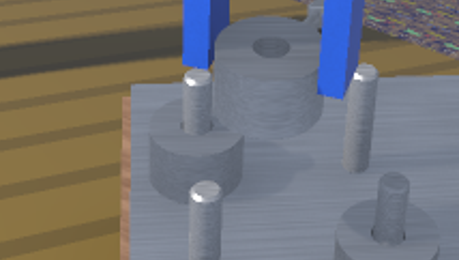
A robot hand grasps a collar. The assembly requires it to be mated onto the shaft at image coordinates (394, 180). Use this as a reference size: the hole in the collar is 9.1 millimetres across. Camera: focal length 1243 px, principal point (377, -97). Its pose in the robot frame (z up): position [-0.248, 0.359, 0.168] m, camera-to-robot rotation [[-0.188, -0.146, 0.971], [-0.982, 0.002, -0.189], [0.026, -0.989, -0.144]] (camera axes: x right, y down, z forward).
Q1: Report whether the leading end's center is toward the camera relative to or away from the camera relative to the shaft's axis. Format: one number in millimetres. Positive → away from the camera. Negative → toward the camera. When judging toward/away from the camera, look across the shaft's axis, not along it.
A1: 1
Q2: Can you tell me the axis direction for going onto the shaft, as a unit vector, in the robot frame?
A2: [0.34, 0.00, -0.94]
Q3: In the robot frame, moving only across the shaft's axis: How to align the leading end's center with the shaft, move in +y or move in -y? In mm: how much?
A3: 33 mm -y
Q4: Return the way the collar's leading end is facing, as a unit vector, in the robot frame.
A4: [0.34, 0.00, -0.94]
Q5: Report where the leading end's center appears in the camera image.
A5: (268, 105)
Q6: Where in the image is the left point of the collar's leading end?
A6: (213, 100)
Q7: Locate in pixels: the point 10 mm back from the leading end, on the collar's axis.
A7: (269, 72)
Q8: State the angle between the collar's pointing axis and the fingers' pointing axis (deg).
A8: 0
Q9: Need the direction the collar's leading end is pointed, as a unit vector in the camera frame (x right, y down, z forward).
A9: [-0.09, 0.88, 0.47]
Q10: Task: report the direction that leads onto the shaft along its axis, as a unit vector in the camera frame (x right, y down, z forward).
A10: [-0.09, 0.88, 0.47]
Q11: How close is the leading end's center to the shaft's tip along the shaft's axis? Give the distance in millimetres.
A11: 19 mm
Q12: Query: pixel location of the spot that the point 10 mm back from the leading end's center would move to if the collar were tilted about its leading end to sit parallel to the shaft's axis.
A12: (270, 72)
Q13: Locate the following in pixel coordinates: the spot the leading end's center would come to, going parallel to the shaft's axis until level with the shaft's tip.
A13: (264, 166)
